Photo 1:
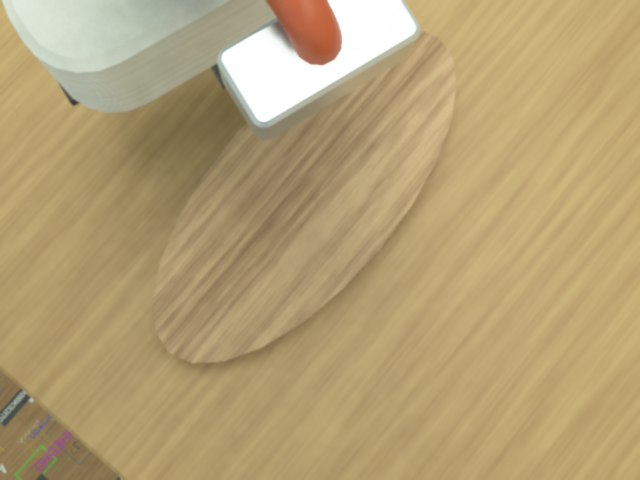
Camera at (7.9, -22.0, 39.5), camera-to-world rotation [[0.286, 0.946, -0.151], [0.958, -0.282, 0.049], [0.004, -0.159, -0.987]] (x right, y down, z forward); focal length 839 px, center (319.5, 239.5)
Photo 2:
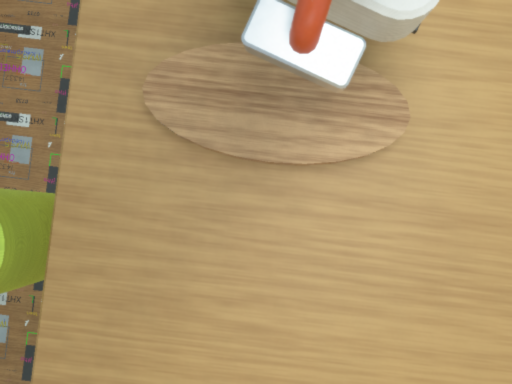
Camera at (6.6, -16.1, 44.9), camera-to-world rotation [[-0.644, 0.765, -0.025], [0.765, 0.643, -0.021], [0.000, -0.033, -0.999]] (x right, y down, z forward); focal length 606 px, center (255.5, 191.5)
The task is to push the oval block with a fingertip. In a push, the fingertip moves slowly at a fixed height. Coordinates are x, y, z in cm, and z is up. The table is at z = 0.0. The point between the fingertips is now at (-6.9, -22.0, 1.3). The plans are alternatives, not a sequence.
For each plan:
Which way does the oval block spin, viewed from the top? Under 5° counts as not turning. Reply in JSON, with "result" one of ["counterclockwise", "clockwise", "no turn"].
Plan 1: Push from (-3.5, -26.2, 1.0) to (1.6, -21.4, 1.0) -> {"result": "counterclockwise"}
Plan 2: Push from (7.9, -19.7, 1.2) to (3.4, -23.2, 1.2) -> {"result": "clockwise"}
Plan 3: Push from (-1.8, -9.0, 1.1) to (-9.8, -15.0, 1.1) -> {"result": "counterclockwise"}
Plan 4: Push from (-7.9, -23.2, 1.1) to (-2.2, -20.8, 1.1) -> {"result": "no turn"}
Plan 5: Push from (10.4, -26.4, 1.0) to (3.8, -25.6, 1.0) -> {"result": "clockwise"}
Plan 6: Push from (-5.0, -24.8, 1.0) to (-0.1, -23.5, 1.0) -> {"result": "counterclockwise"}
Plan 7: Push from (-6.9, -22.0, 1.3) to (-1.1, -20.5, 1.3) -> {"result": "no turn"}
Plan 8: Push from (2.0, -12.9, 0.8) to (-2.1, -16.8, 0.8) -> {"result": "counterclockwise"}
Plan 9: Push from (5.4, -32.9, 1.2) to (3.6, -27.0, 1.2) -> {"result": "no turn"}
